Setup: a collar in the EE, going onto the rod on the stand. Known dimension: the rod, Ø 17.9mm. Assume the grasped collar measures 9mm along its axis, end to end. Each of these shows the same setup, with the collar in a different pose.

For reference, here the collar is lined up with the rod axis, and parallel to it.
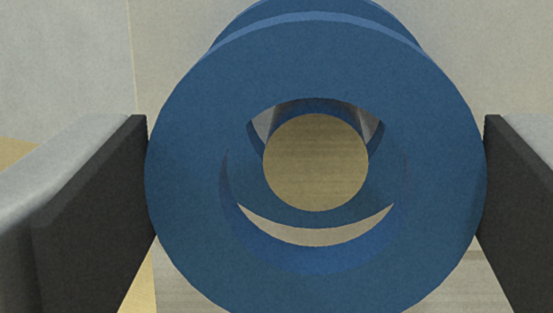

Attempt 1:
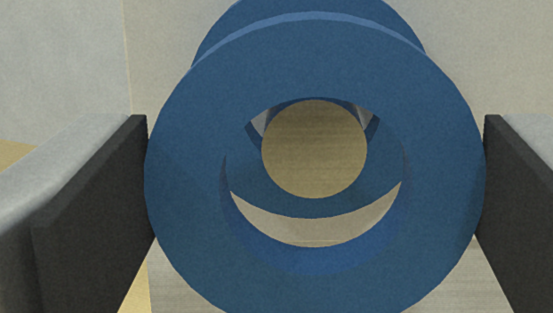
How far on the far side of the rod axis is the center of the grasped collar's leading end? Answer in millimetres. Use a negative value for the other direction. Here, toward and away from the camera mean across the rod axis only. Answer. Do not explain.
2

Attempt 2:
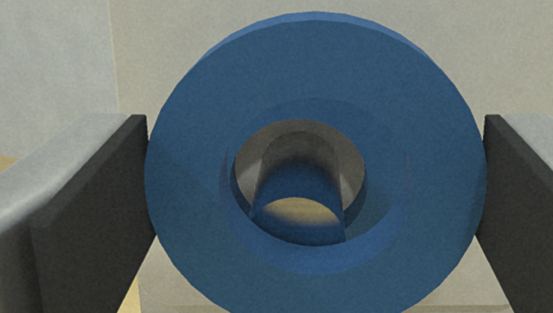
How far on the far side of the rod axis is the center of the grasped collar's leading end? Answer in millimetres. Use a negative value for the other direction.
-15
